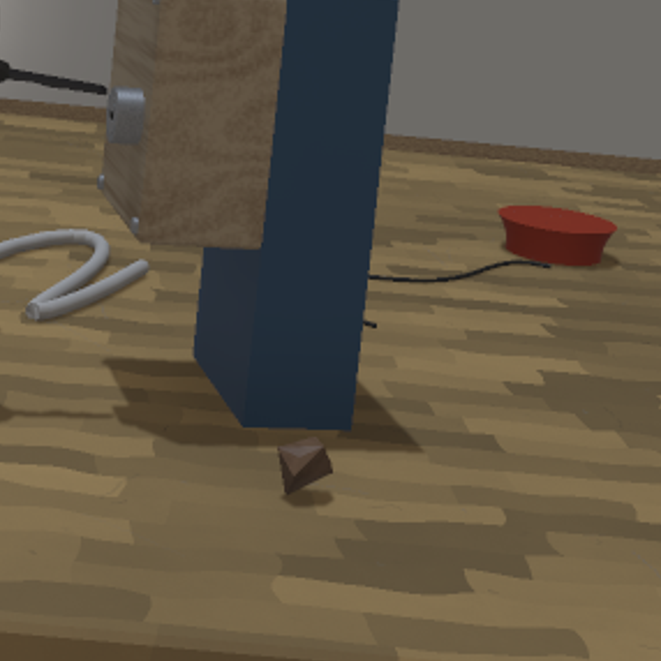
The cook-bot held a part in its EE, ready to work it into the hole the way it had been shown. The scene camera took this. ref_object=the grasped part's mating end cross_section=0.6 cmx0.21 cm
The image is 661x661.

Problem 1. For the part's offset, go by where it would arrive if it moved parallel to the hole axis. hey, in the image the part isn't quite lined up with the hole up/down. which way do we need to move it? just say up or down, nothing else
down

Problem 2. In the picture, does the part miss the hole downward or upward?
It misses upward in the picture.

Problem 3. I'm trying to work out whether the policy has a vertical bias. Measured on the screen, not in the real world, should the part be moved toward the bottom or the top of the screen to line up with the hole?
Bottom

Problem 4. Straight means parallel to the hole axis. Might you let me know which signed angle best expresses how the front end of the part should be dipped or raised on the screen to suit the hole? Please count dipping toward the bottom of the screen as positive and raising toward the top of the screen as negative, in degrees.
-6°

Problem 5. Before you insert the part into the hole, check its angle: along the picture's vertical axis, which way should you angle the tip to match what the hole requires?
Up
